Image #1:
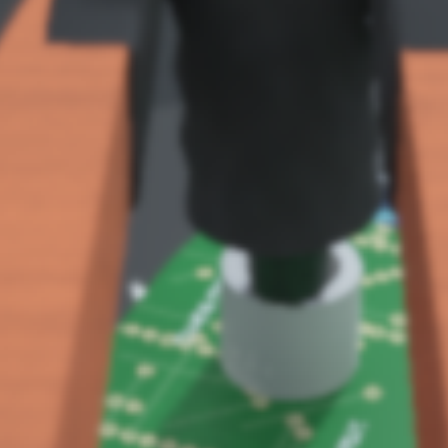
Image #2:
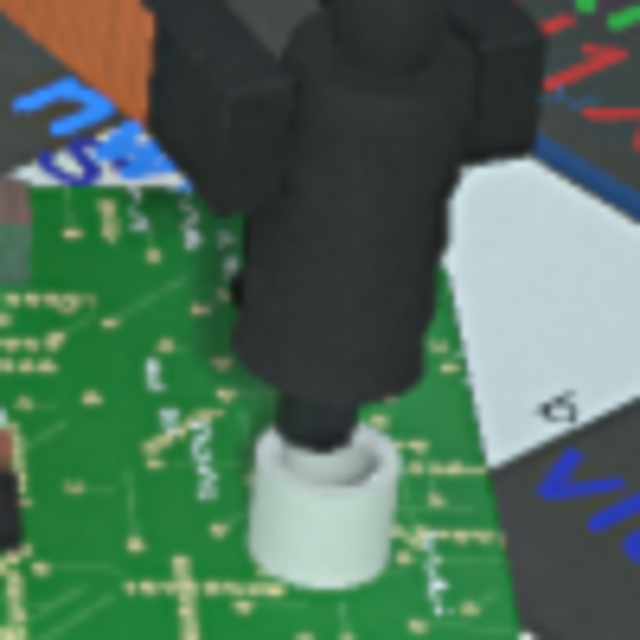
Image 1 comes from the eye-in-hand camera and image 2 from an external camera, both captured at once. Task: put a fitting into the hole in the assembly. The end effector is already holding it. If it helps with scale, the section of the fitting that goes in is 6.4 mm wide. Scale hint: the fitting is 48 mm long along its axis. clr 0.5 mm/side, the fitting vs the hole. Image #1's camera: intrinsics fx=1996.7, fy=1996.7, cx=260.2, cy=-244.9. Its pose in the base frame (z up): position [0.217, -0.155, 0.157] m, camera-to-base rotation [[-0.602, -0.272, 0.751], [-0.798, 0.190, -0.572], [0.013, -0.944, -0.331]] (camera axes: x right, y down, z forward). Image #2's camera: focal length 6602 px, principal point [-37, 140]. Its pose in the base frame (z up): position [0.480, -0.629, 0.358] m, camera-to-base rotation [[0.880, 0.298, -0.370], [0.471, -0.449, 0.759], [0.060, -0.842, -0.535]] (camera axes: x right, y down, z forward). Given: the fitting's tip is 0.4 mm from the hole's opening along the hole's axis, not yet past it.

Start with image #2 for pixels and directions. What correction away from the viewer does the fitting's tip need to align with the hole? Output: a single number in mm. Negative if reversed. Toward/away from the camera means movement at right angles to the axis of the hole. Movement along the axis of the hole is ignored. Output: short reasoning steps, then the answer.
Image #2: tip at [313, 431], hole at [328, 456]
Image #1: tip at [289, 283], hole at [291, 265]
Let g be the gap along the axis, d the offset away from image #2's camera, and s the offset to the right in image #2
s ≈ -1.3 mm
In image #2 it looks 1.8 mm out along the axis: 0.82 g + 0.57 d = 1.8
In image #1 it looks -1.3 mm out along the axis: 0.83 g - 0.48 d + 0.27 s = -1.3
Solving: g = 0.4 mm, d = 2.6 mm
So: -2.6

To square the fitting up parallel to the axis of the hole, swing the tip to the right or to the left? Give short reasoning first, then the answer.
Tip at [313, 431]
30 mm back along its center line: [374, 100]
If it were straight, that would be at [349, 104]
The difference has a component of 24.5 px to the right
At about 13.33 px/mm, that's 24.5 / 13.33 = 1.8 mm
Its tail end leans asin(1.8 / 30) = 3° that way, so its tip points to the left
So: Right

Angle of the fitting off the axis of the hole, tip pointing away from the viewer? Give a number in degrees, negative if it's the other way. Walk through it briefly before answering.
If it were straight, the fitting would be seen about 55° from end-on
It's seen about 57° from end-on
Its tail end leans 57 - 55 = 2° away from the viewer, so its tip points toward the viewer
So: -2

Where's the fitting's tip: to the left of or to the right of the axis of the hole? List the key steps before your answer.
Tip at [313, 431], hole at [328, 456]
Gap along the axis ≈ 0.4 mm
Pushed straight in, it lands at [313, 435]
Its miss has a component of 17.5 px to the left
Scale that way ≈ 12.94 px/mm
Offset = 17.5 / 12.94 = 1.4 mm
So: Left
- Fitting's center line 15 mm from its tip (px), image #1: [278, 112]
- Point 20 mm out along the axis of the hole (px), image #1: [296, 38]
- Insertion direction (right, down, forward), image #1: [-0.01, 0.94, 0.33]
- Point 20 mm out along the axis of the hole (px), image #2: [352, 240]
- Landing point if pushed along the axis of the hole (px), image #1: [289, 287]
